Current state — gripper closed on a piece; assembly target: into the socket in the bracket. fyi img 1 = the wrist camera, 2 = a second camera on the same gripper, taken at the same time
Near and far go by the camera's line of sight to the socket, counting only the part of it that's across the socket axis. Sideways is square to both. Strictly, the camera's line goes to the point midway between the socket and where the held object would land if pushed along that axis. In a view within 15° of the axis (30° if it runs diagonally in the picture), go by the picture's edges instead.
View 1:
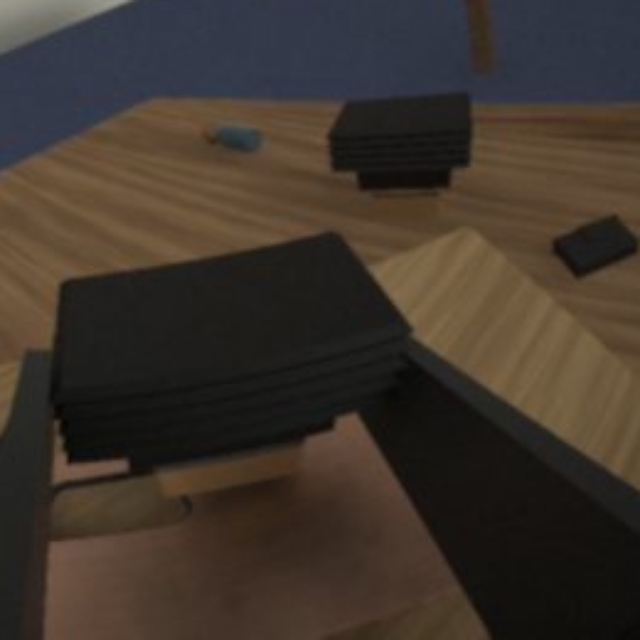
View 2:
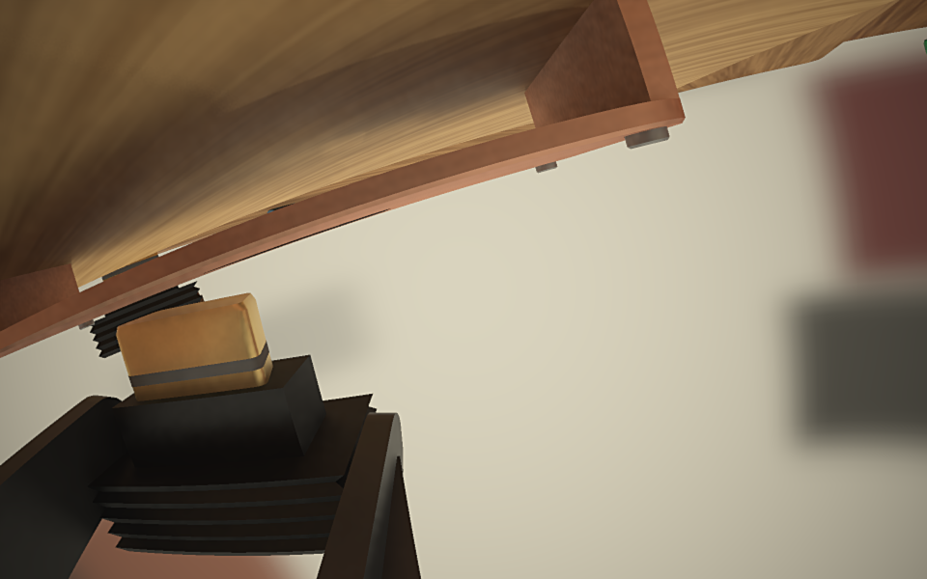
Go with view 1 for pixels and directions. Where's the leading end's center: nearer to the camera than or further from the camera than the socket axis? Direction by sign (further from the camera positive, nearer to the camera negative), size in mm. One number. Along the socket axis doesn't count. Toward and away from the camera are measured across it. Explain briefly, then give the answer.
View 1: leading end at (227, 464), socket at (110, 503)
View 2: leading end at (188, 308), socket at (300, 238)
Let g be the gap along the axis, d the offset away from view 1's camera, and s the offset to the right in view 1
s ≈ 25.6 mm
In view 1 it looks -3.5 mm out along the axis: 0.6 g + 0.79 d - 0.12 s = -3.5
In view 2 it looks 5.1 mm out along the axis: 1.0 g + 0.01 d + 0.01 s = 5.1
Solving: g = 4.9 mm, d = -4.3 mm
Answer: -4.3
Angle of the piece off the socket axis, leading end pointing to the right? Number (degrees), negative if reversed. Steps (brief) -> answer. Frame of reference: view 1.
Leading end at (227, 464)
30 mm back along its center line: (223, 365)
If it were straight, that would be at (203, 370)
The difference has a component of 20.2 px to the right
At about 5.65 px/mm, that's 20.2 / 5.65 = 3.6 mm
Its tail end leans asin(3.6 / 30) = 7° that way, so its leading end points to the left
Answer: -7
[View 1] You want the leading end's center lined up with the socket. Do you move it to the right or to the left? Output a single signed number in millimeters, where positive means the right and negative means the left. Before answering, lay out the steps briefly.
Leading end at (227, 464), socket at (110, 503)
Gap along the axis ≈ 5.0 mm
Pushed straight in, it lands at (230, 477)
Its miss has a component of 121.9 px to the right
Scale that way ≈ 4.76 px/mm
Offset = 121.9 / 4.76 = 25.6 mm
Answer: -25.6
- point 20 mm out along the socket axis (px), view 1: (84, 450)
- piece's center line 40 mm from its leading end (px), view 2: (248, 494)
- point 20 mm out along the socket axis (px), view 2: (338, 348)
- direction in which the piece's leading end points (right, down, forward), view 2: [-0.17, -0.97, -0.19]
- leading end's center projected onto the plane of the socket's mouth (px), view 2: (179, 283)
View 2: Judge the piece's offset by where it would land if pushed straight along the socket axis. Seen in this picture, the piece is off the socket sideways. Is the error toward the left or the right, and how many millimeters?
Toward the left, 23.4 mm
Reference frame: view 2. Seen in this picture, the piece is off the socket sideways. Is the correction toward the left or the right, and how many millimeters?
Toward the right, 23.4 mm
